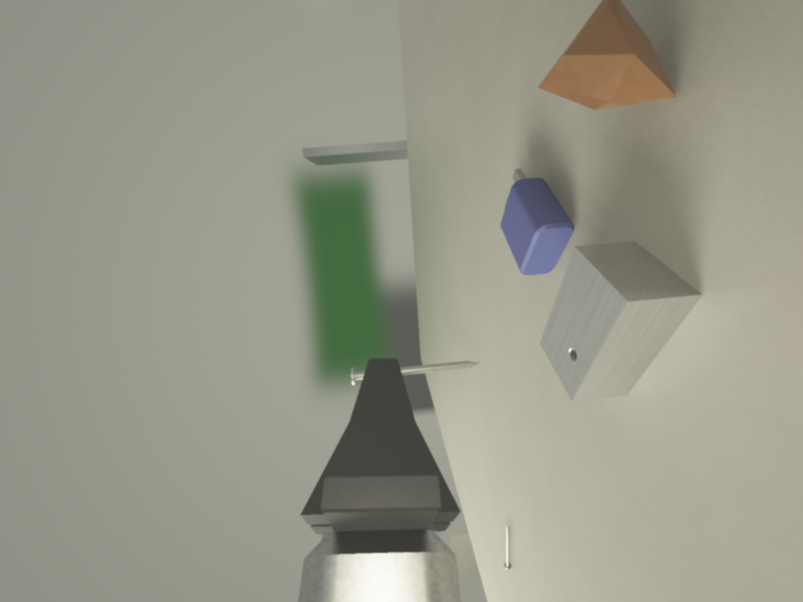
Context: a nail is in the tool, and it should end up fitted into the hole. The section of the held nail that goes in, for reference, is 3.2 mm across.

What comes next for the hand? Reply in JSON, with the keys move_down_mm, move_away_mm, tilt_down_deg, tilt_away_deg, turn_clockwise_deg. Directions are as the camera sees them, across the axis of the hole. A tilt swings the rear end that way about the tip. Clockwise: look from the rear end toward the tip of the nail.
{"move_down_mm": 0.4, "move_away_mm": 0.6, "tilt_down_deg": 0, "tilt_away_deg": 0, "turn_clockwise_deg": 0}
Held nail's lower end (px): (479, 363)
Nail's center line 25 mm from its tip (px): (419, 369)
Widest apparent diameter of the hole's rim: 13 px
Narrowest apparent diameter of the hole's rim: 7 px
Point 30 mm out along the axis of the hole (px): (503, 362)
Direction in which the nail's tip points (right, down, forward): [1.00, -0.09, 0.03]
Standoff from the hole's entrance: 40.5 mm
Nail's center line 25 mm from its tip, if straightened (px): (419, 369)
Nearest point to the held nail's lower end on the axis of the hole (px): (478, 364)
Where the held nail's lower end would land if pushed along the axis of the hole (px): (573, 353)
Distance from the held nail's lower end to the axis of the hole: 0.8 mm
